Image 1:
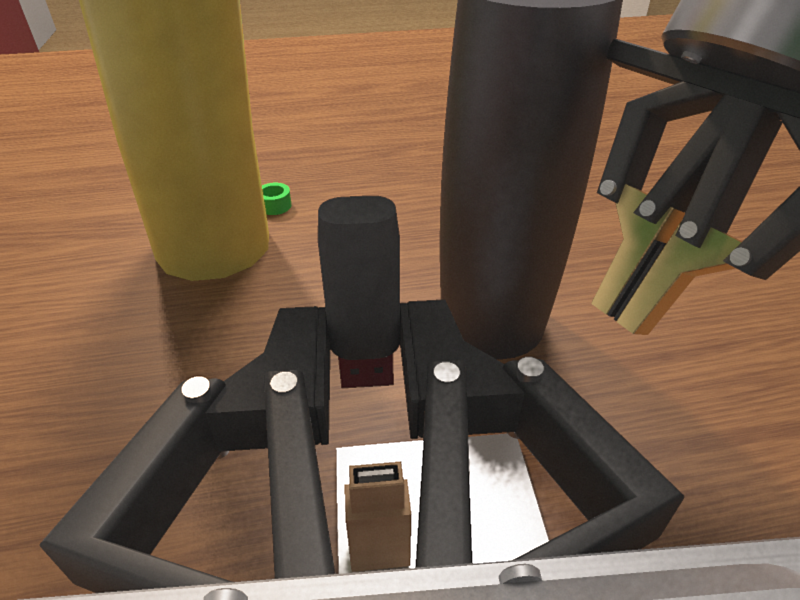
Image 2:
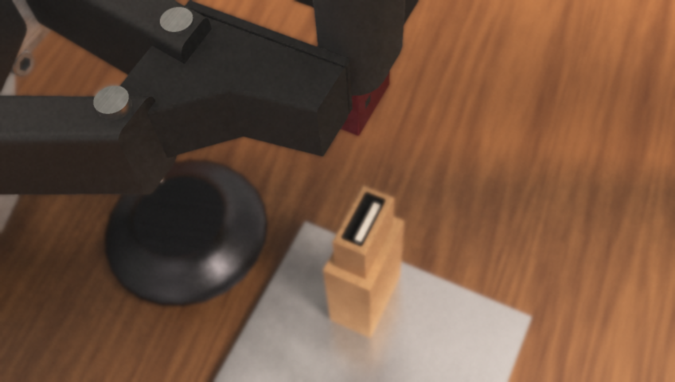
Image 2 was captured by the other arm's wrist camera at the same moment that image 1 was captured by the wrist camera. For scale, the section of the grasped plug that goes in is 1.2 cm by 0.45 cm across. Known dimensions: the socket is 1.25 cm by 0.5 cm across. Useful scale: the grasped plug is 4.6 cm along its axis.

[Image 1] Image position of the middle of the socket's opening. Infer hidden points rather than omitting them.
(376, 473)
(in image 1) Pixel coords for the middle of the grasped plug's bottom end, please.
(367, 380)
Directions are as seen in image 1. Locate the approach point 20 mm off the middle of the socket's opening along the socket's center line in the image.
(373, 429)
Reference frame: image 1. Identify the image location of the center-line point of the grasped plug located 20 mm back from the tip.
(363, 316)
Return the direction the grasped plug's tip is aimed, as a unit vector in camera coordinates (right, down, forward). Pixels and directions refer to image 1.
[0.00, 0.76, 0.65]
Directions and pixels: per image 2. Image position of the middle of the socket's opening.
(363, 218)
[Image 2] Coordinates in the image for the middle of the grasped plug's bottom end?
(362, 105)
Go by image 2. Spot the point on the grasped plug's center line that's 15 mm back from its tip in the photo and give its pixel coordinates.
(361, 45)
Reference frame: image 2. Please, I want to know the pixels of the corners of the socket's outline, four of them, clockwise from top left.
(365, 191), (386, 199), (361, 247), (340, 238)
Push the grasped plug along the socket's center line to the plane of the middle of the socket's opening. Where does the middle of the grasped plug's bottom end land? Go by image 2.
(365, 215)
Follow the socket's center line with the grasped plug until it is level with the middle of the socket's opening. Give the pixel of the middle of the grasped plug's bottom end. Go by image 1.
(372, 474)
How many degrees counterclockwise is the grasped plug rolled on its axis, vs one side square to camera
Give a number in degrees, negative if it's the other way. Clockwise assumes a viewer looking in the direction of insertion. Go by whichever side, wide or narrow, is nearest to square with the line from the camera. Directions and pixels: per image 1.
-0.5
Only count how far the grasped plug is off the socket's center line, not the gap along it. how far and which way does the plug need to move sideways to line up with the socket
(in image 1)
0.9 mm right
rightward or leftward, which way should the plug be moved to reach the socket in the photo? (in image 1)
rightward
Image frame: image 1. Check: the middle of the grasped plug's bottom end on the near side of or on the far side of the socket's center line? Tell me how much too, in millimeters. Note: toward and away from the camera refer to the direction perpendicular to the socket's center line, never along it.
0.0 mm
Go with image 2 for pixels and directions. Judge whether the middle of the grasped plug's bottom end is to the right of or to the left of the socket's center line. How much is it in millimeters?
right, 0.4 mm
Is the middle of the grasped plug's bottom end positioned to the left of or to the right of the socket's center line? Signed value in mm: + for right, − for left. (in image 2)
0.4
